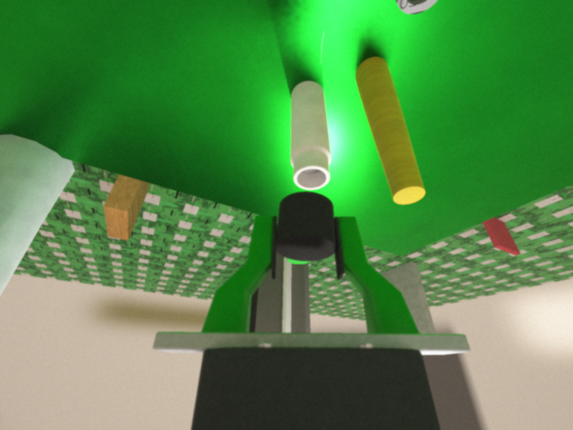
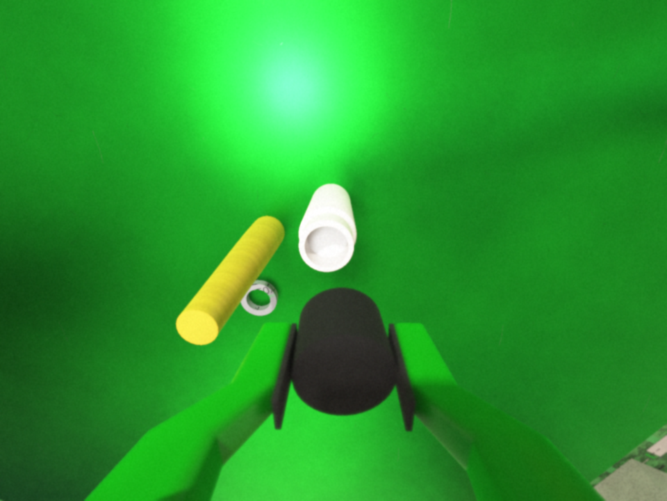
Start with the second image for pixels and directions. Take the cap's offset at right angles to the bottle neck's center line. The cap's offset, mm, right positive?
7 mm

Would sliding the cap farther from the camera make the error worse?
Yes

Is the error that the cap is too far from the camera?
Yes

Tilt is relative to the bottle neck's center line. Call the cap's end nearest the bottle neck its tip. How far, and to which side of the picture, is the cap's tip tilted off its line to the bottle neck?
2° to the left
